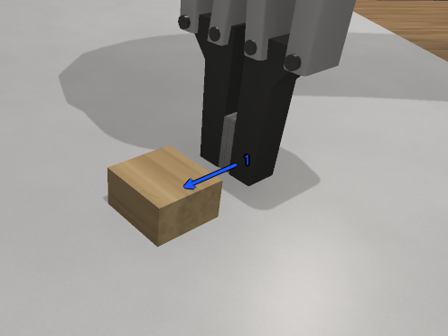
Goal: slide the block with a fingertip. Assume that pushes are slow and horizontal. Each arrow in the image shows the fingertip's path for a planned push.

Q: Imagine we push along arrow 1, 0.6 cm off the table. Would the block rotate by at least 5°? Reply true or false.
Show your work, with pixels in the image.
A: The push goes from (235, 164) to (185, 186).
In the image, it goes mostly left.
The center of mass is at (163, 192).
The push's line passes through the center of mass.
Pushing left, through the center of mass, slides it with almost no turn.
Answer: false
